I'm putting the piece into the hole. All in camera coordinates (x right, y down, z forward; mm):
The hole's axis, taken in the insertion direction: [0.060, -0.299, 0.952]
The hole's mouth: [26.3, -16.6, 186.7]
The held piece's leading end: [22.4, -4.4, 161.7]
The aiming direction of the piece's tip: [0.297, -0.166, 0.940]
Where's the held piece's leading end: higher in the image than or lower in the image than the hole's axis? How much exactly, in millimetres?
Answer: 4 mm lower

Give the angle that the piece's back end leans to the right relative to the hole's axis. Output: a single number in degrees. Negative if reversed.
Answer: -14

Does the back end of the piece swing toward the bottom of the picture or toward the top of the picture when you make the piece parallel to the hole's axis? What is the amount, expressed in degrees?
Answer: 7 deg down

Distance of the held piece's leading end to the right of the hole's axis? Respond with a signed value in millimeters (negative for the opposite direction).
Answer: -2
